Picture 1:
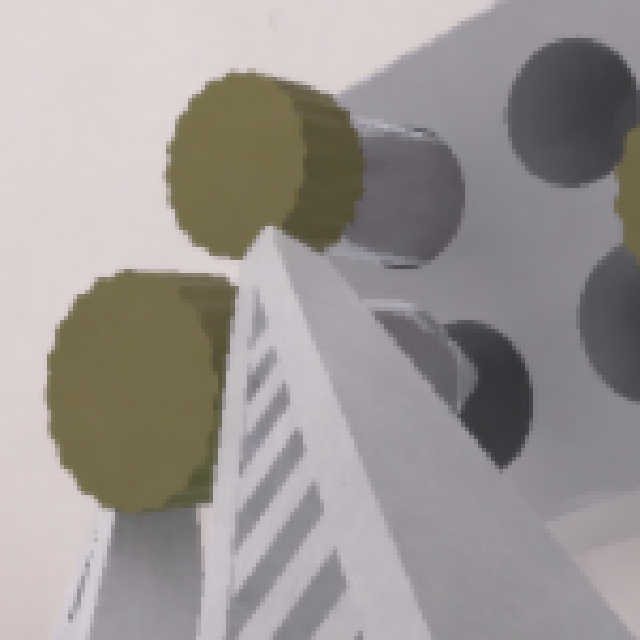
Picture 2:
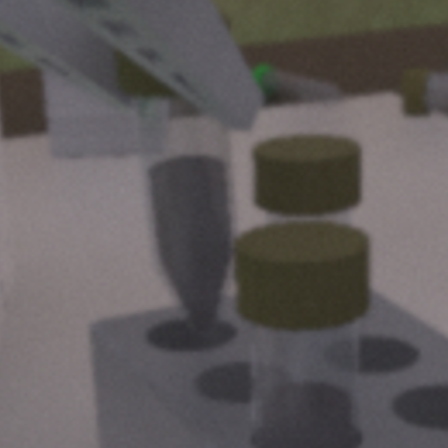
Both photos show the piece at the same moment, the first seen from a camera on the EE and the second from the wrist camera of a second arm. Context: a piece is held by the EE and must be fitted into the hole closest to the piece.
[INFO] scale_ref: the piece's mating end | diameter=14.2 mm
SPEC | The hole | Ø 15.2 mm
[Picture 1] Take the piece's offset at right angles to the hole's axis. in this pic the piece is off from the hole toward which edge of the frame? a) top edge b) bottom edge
a
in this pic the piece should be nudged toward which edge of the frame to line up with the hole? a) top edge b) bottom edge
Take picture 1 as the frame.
b
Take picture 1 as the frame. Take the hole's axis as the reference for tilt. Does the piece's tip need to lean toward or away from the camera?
It needs to lean toward the camera.
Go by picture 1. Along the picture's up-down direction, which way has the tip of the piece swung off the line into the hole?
Upward
